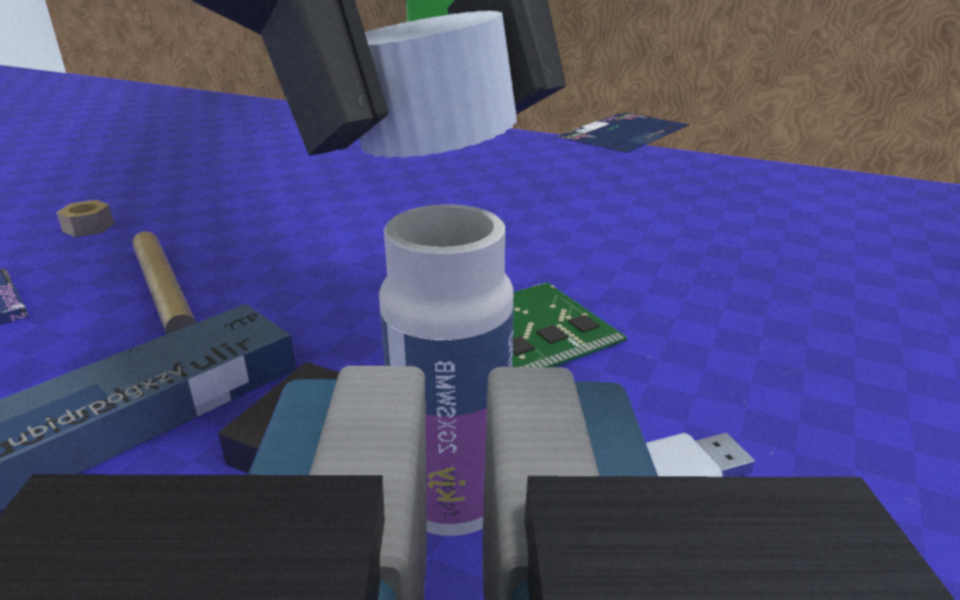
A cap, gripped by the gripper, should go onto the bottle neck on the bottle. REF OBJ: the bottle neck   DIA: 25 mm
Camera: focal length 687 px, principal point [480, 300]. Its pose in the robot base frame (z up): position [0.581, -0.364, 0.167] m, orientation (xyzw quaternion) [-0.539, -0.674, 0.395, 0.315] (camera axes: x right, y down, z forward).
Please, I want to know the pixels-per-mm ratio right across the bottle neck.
4.8
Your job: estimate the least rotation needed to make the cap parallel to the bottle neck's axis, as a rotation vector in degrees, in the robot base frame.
[-9, -1, 0]
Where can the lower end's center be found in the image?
[438, 131]
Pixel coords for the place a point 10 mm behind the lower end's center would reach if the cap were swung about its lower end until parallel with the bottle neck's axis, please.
[437, 78]
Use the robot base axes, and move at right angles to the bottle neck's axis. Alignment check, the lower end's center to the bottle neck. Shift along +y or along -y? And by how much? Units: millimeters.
0.8 mm +y
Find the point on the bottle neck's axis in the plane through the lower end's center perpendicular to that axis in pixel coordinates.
[441, 133]
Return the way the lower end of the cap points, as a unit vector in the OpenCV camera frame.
[0.16, 0.87, 0.46]
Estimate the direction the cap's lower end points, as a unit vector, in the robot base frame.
[-0.01, 0.16, -0.99]
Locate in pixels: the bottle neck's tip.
[444, 225]
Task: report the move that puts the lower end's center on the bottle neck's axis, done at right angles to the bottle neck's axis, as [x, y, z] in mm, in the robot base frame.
[0.7, 0.8, 0.0]
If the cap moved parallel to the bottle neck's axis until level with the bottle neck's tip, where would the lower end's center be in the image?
[441, 224]
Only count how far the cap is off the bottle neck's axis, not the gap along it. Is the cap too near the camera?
No
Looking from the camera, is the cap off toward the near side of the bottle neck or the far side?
Far side
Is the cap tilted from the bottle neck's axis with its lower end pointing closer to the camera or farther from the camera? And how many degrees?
1.8° closer
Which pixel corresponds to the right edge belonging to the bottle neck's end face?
[502, 224]
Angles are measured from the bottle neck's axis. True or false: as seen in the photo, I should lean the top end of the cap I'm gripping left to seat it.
False
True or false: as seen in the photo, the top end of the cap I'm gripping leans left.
True
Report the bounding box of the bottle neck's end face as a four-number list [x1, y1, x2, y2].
[386, 204, 502, 250]
